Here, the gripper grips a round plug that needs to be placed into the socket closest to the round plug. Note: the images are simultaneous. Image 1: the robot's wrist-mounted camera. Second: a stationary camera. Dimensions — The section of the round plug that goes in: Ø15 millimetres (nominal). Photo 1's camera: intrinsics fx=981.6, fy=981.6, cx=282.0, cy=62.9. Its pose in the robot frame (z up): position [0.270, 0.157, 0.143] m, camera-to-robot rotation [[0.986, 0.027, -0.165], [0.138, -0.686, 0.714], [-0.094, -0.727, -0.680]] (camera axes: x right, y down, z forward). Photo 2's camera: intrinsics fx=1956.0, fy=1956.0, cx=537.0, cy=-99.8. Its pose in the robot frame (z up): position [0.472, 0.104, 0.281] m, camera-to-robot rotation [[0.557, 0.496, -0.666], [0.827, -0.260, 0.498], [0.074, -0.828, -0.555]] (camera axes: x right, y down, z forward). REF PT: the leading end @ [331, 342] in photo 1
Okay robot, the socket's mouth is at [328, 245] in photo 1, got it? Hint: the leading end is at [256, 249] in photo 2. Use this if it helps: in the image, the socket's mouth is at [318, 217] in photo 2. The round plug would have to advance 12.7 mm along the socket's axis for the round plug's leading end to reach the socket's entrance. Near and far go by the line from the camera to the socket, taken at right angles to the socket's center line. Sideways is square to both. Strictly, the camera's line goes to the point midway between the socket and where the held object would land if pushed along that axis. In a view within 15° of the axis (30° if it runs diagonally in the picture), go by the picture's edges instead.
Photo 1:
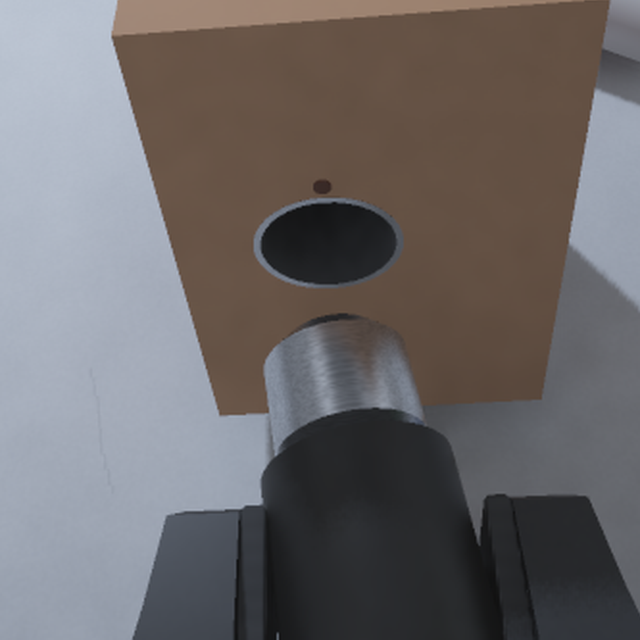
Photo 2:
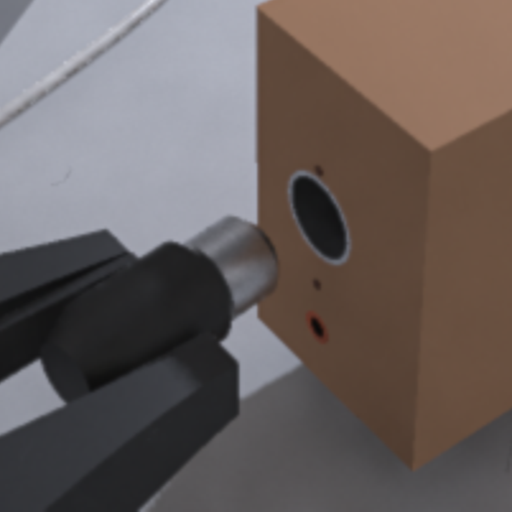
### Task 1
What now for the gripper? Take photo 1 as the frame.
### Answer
Tilt the round plug's back end 7° to the left, pivoting on its leading end. Then push it straight in.
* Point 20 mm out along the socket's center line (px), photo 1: [336, 408]
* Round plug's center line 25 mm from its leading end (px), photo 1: [381, 593]
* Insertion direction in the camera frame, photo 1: [0.00, -0.68, 0.73]
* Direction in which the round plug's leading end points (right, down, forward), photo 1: [-0.13, -0.66, 0.74]
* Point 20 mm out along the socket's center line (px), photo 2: [220, 269]
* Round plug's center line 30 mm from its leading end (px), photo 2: [114, 344]
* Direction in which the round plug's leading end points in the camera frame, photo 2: [0.64, -0.38, 0.67]
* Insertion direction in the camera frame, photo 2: [0.74, -0.33, 0.59]
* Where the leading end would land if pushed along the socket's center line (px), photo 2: [318, 216]
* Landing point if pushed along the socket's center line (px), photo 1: [327, 244]

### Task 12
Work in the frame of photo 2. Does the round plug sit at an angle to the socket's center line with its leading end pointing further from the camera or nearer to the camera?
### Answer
Further

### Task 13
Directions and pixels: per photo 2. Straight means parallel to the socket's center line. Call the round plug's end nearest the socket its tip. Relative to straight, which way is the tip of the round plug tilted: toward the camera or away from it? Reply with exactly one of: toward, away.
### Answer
away
